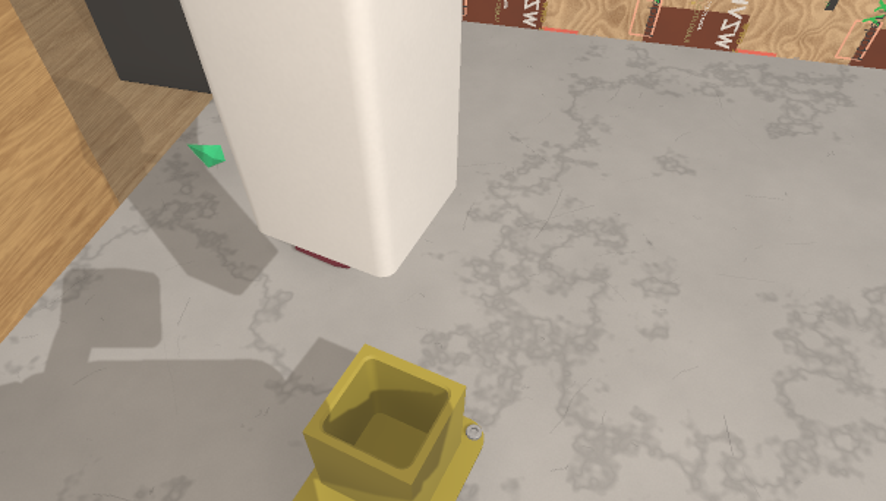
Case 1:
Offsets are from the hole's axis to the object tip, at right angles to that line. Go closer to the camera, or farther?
Farther.
